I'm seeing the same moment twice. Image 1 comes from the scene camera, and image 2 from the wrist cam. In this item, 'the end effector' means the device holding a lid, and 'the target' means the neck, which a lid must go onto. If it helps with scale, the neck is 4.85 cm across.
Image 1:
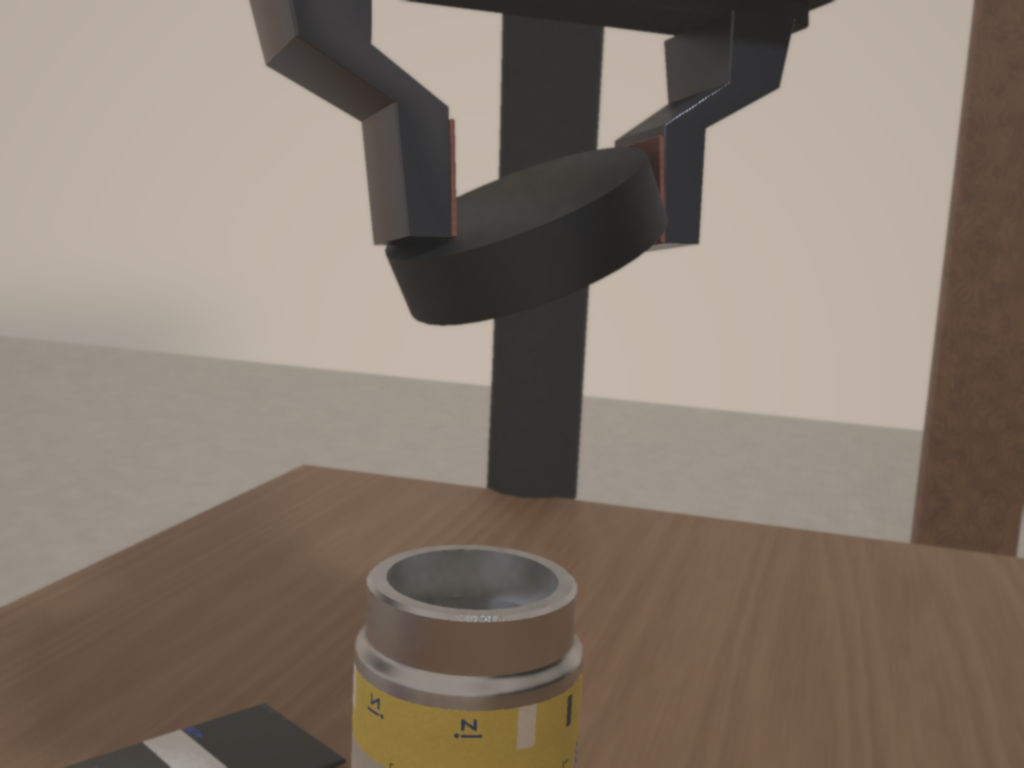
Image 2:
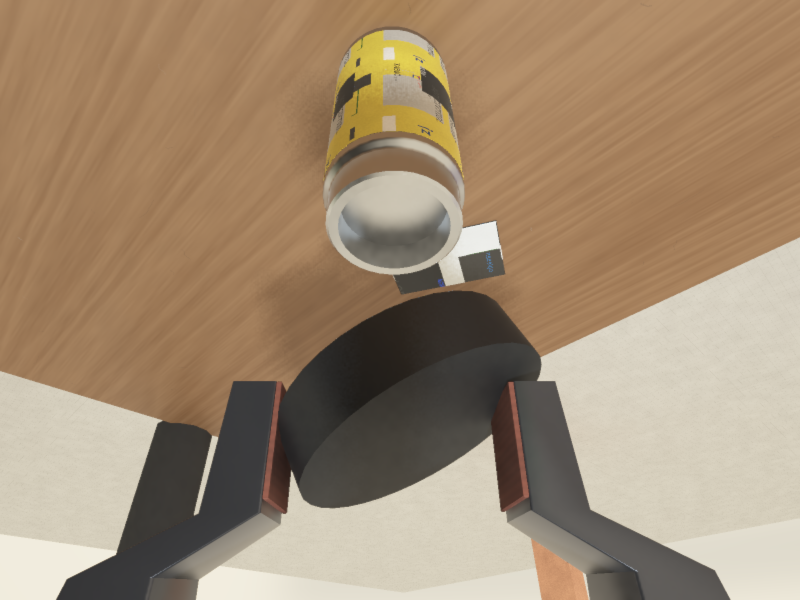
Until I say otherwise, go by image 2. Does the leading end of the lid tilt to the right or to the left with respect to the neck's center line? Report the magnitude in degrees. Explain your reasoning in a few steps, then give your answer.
Leading end at (398, 380)
10 mm back along its center line: (420, 418)
If it were straight, that would be at (399, 423)
The difference has a component of 21.2 px to the right
At about 4.85 px/mm, that's 21.2 / 4.85 = 4.4 mm
Its tail end leans asin(4.4 / 10) = 26° that way, so its leading end points to the left
So: 26° left

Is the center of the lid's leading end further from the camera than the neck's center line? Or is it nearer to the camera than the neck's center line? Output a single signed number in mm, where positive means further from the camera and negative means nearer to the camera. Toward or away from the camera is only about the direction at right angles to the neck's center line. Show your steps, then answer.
Image 2: leading end at (398, 380), neck at (394, 230)
Image 1: leading end at (537, 263), neck at (472, 577)
Let g be the gap along the axis, d the offset away from image 2's camera, and s the offset to the right in image 2
s ≈ 0.5 mm
In image 2 it looks 32.6 mm out along the axis: 0.67 g + 0.74 d = 32.6
In image 1 it looks 62.3 mm out along the axis: 0.94 g + 0.31 d - 0.15 s = 62.3
Solving: g = 73.9 mm, d = -22.8 mm
So: -22.8

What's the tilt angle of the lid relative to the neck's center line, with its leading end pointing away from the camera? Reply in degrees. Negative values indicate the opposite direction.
0
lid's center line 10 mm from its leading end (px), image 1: (520, 217)
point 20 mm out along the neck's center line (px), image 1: (476, 493)
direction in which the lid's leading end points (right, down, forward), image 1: [0.34, 0.87, 0.35]
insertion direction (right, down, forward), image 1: [-0.05, 0.98, 0.17]
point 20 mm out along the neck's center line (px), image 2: (395, 271)
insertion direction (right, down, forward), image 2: [-0.02, -0.77, 0.63]
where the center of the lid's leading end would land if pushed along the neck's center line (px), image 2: (395, 174)
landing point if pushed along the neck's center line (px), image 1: (518, 613)

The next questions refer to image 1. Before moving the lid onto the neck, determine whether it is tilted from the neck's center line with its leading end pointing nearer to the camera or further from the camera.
further
